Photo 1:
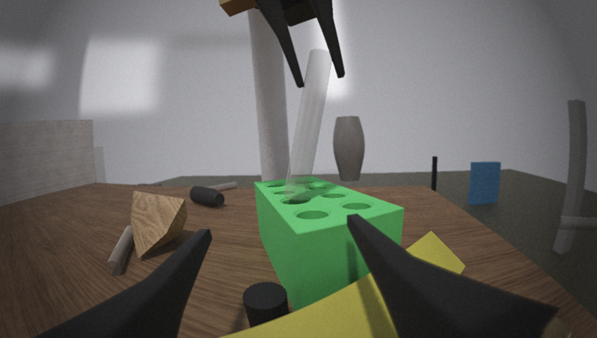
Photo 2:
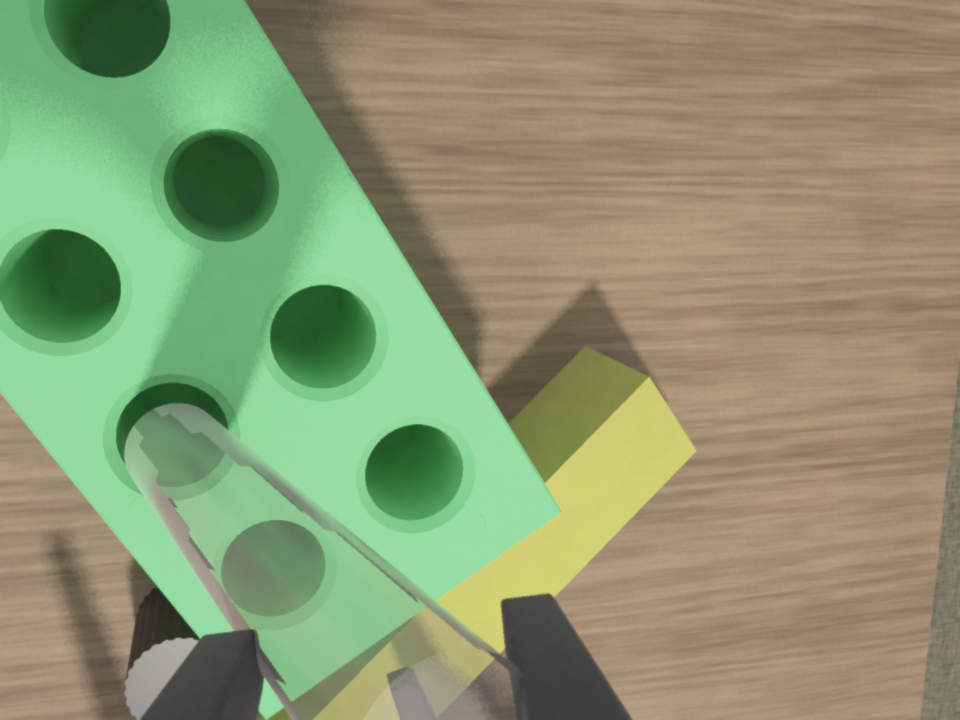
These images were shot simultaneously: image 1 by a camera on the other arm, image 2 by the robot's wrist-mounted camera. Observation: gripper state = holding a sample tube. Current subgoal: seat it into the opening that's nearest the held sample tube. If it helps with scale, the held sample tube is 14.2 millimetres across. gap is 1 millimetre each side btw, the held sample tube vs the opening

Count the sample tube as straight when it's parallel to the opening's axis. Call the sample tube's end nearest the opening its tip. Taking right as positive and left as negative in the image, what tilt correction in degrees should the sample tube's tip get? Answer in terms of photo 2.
13°

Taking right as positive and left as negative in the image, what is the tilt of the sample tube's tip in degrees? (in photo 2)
-13°

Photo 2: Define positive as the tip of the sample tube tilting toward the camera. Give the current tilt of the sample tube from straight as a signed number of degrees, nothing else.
-4

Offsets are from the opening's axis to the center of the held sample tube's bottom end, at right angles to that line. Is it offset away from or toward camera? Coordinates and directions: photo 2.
Away
